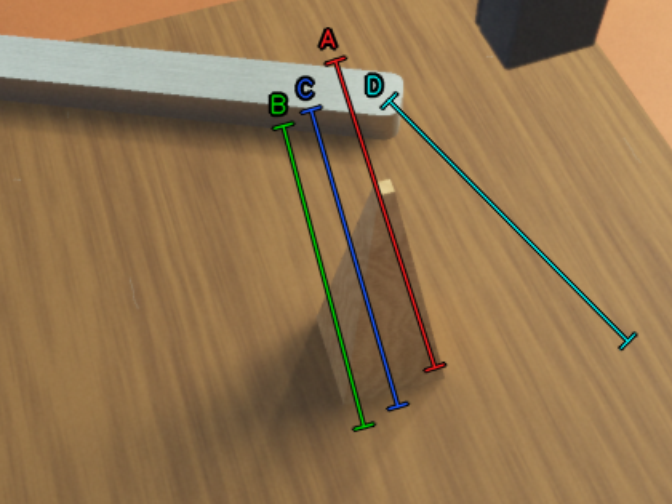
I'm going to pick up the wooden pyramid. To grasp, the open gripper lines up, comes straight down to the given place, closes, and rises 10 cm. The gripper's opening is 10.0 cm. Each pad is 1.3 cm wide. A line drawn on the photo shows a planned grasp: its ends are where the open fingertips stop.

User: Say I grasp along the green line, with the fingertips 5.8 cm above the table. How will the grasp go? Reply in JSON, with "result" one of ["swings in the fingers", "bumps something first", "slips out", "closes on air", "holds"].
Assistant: {"result": "closes on air"}
